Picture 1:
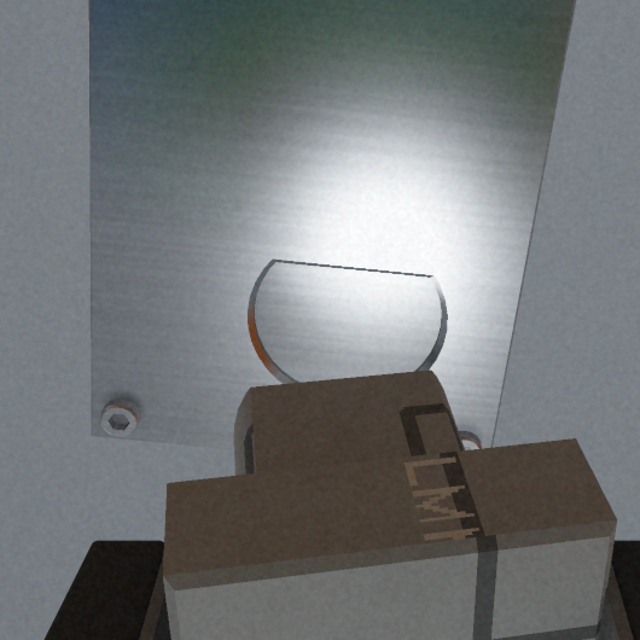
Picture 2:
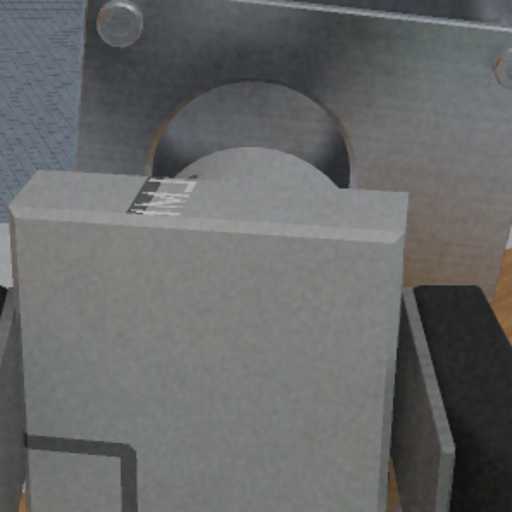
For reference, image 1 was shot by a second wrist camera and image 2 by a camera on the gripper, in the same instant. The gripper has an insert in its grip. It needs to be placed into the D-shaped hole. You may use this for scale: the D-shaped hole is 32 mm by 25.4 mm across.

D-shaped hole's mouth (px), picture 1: [347, 321]
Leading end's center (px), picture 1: [343, 428]
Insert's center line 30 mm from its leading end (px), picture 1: [375, 594]
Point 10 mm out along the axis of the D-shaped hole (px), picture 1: [345, 352]
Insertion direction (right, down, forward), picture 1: [0.00, -0.39, 0.92]
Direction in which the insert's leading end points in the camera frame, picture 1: [-0.16, -0.45, 0.88]
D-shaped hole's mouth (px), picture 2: [251, 179]
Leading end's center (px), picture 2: [254, 251]
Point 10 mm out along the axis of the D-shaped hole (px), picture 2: [252, 204]
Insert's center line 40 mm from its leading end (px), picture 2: [207, 380]
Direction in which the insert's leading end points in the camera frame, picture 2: [0.16, -0.42, 0.89]
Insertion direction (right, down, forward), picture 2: [0.00, -0.49, 0.87]
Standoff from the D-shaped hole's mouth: 28.6 mm
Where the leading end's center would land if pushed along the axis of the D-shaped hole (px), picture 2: [249, 172]
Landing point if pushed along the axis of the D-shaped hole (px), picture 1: [349, 327]
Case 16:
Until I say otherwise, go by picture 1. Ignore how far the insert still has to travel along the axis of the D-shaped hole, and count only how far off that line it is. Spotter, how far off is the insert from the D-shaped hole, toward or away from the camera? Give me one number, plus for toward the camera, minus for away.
-1.2 mm
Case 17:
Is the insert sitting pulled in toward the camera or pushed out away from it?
Pushed out away from the camera, 1.2 mm.
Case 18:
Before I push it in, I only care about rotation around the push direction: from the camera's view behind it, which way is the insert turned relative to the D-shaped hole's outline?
Counterclockwise
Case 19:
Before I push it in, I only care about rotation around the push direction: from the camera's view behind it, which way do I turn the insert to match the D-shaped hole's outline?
Clockwise
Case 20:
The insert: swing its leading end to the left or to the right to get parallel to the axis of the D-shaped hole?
Right
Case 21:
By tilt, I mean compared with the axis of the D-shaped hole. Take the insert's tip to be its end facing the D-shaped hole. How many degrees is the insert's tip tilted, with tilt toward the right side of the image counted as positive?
-10°
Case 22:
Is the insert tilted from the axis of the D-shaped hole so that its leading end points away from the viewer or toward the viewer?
Toward
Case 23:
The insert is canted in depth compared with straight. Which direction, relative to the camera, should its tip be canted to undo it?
Away from the camera
